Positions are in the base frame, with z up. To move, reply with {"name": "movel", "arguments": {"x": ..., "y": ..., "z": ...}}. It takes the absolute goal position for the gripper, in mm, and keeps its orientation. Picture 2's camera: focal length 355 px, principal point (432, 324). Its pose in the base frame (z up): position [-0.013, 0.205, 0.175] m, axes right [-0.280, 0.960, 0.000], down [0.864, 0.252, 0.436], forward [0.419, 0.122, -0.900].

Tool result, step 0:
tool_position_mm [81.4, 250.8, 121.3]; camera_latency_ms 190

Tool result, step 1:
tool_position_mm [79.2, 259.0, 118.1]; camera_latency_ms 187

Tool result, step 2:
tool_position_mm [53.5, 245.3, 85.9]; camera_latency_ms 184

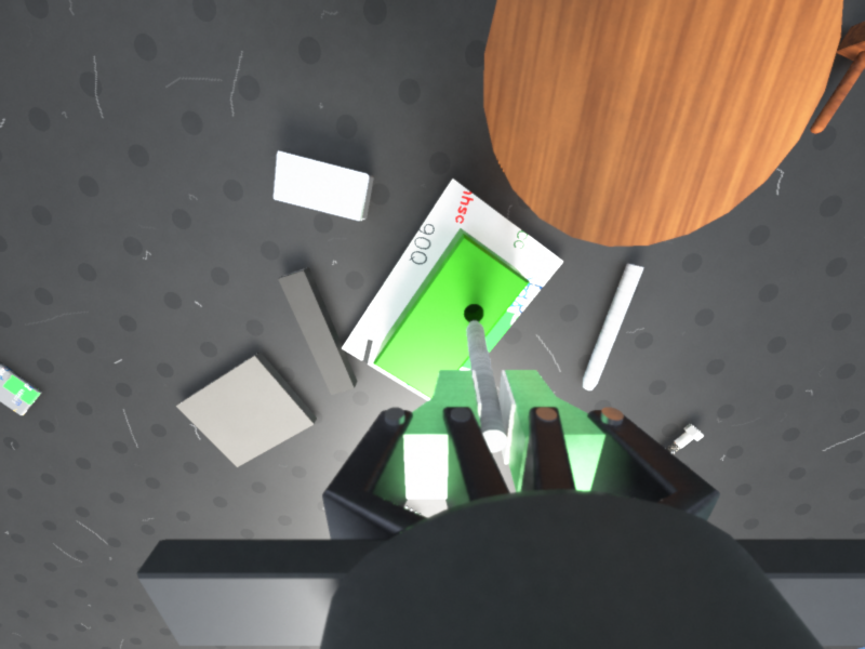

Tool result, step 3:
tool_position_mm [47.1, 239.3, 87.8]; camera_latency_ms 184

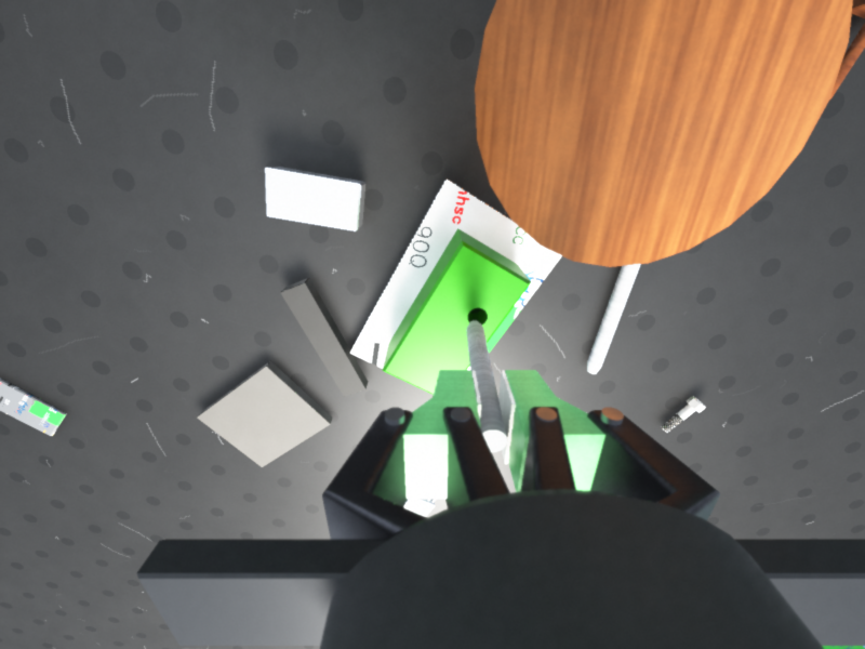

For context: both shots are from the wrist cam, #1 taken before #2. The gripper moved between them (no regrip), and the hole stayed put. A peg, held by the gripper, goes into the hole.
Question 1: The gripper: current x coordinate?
47.1

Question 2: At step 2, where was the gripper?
[53.5, 245.3, 85.9]

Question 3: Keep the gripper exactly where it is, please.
{"name": "movel", "arguments": {"x": 47.1, "y": 239.3, "z": 87.8}}

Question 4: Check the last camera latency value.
184 ms
